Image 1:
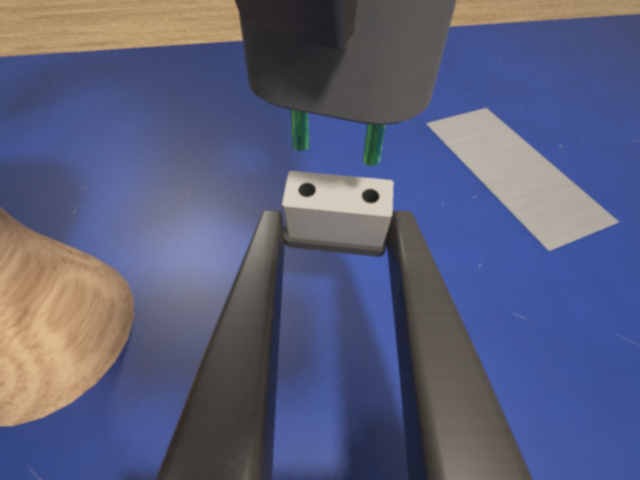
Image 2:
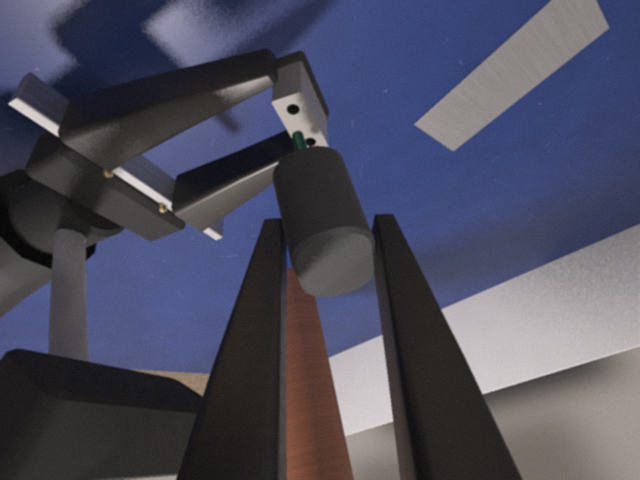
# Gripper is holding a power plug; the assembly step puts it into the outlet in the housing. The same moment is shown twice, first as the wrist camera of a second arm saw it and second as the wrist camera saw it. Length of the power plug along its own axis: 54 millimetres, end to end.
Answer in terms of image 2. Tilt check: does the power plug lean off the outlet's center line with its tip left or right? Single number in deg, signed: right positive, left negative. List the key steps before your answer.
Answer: Tip at [302, 152]
50 mm back along its center line: [334, 258]
If it were straight, that would be at [305, 267]
The difference has a component of 28.8 px right
At about 3.11 px/mm, that's 28.8 / 3.11 = 9.3 mm
Its tail end leans asin(9.3 / 50) = 11° that way, so its tip points left
=> -11

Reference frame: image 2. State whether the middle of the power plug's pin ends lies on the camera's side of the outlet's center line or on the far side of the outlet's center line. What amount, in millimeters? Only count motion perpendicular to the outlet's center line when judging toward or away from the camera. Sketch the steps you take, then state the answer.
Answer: Image 2: tip at [302, 152], outlet at [302, 126]
Image 1: tip at [335, 154], outlet at [338, 192]
Let g be the gap along the axis, d the offset away from image 2's camera, and s the offset to the right in image 2
s ≈ -0.2 mm
In image 2 it looks 9.9 mm out along the axis: 0.68 g + 0.74 d = 9.9
In image 1 it looks 9.8 mm out along the axis: 0.58 g - 0.33 d + 0.75 s = 9.8
Solving: g = 16.3 mm, d = -1.6 mm
=> Camera's side, 1.6 mm

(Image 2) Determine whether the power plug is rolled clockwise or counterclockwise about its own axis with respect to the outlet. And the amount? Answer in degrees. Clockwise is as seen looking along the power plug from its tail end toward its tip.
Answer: Clockwise, 11°

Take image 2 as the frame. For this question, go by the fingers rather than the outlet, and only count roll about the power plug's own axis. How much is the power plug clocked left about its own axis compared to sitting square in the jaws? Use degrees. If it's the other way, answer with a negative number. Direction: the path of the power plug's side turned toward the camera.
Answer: +9

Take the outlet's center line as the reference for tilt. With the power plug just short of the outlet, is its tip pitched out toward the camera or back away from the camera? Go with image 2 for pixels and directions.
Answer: Back away from the camera

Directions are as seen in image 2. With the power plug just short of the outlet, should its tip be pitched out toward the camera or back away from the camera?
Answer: Out toward the camera
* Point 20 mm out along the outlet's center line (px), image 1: [341, 146]
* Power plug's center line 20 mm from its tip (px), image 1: [339, 80]
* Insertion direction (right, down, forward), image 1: [0.00, 0.47, 0.88]
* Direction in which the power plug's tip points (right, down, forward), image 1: [-0.02, 0.64, 0.77]
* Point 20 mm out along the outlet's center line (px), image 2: [303, 162]
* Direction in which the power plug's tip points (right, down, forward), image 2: [-0.23, -0.80, 0.56]
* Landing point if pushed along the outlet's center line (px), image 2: [301, 123]
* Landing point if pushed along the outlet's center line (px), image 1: [333, 191]

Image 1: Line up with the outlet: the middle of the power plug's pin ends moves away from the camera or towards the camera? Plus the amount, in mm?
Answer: Towards, 0.5 mm
